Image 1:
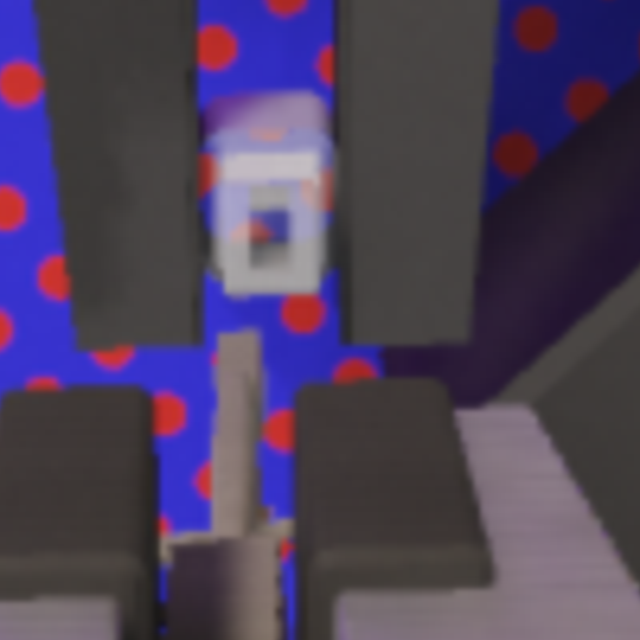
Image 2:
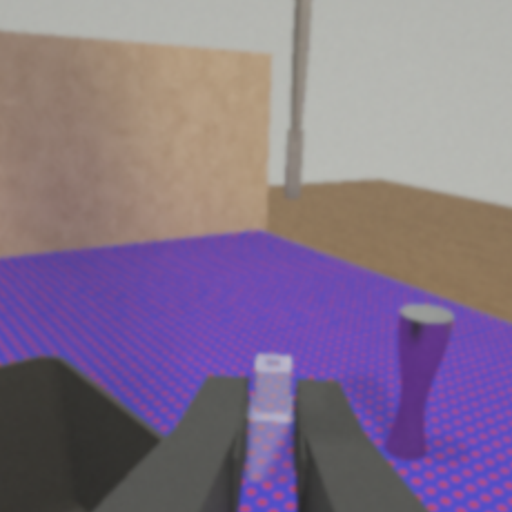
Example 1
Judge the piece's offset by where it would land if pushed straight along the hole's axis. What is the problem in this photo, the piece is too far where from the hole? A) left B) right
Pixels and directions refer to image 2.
B
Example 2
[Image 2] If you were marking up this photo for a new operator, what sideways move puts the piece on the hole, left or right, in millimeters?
Left, 2.0 mm
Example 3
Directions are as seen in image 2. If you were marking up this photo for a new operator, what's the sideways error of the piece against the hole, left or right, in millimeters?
Right, 2.0 mm
